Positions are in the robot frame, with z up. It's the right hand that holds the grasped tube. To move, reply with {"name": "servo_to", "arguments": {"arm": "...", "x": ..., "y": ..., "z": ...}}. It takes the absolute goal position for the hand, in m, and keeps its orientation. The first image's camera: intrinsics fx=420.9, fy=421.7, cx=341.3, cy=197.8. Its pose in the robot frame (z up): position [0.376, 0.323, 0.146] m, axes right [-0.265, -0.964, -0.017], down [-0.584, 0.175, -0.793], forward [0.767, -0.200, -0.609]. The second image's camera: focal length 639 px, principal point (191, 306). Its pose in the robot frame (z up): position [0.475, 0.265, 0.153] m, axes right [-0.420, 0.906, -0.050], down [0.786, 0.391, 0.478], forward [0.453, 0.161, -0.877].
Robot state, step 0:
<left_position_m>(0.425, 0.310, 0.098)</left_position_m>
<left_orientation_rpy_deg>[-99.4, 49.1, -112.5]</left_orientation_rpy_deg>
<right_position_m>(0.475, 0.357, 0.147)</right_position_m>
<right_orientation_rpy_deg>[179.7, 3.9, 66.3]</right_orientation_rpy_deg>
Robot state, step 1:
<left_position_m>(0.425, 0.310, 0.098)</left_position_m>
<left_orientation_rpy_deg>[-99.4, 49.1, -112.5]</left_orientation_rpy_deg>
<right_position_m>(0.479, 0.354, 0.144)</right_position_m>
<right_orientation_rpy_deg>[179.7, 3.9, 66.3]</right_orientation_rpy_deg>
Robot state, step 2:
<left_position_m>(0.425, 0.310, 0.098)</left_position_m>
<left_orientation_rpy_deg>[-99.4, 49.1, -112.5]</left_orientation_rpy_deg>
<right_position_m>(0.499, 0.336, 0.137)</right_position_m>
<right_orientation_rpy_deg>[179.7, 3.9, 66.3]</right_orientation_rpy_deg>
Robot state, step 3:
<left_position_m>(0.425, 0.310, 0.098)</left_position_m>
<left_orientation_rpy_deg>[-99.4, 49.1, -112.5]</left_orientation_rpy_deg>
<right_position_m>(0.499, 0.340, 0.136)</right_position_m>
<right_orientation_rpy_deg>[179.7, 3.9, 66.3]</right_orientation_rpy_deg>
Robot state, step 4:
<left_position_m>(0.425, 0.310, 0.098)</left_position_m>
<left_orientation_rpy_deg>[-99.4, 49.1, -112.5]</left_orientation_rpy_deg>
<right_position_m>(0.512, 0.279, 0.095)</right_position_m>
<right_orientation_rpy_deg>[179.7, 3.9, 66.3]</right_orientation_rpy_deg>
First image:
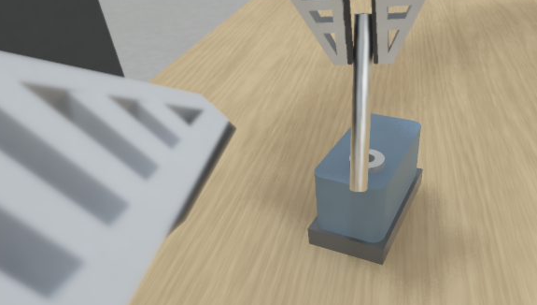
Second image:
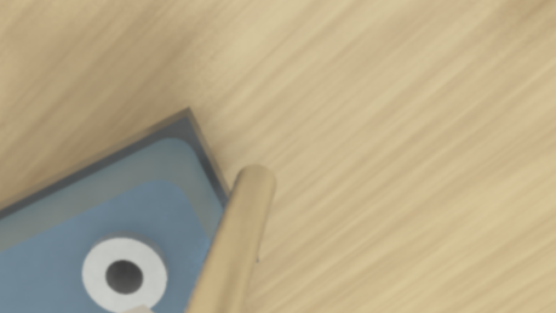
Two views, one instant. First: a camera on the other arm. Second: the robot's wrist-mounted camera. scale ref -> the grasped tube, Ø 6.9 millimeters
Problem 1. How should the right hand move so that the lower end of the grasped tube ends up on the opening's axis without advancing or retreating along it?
{"name": "servo_to", "arguments": {"arm": "right", "x": 0.541, "y": 0.266, "z": 0.095}}
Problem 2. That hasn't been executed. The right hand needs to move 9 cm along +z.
{"name": "servo_to", "arguments": {"arm": "right", "x": 0.512, "y": 0.279, "z": 0.185}}
